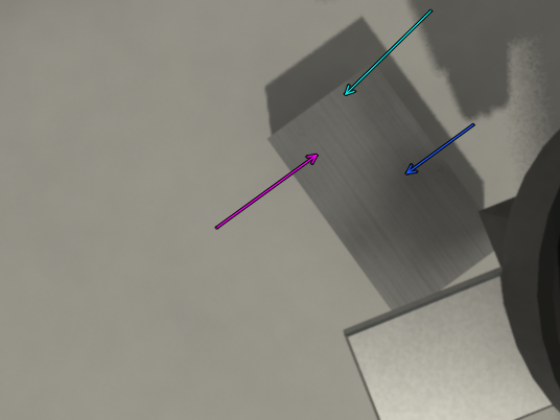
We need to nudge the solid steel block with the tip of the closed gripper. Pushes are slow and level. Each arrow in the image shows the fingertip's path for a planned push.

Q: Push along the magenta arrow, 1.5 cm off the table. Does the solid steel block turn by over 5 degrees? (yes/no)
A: yes

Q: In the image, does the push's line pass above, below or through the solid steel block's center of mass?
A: Above it

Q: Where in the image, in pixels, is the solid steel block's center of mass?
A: (381, 189)

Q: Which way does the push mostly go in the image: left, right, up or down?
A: right

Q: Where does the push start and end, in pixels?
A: From (216, 227) to (316, 155)
